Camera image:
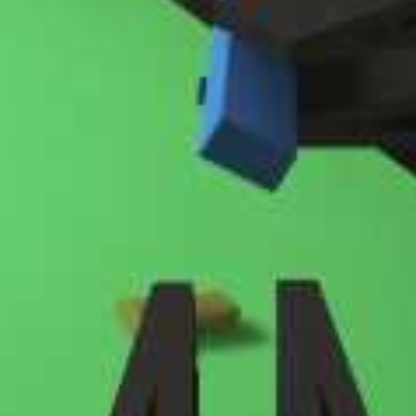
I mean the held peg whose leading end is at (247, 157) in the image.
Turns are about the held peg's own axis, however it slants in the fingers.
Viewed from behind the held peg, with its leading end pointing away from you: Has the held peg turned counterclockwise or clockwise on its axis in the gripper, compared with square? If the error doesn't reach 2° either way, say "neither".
Counterclockwise
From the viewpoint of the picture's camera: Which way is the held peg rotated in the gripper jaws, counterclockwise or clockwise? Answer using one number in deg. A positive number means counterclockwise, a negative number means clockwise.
-18
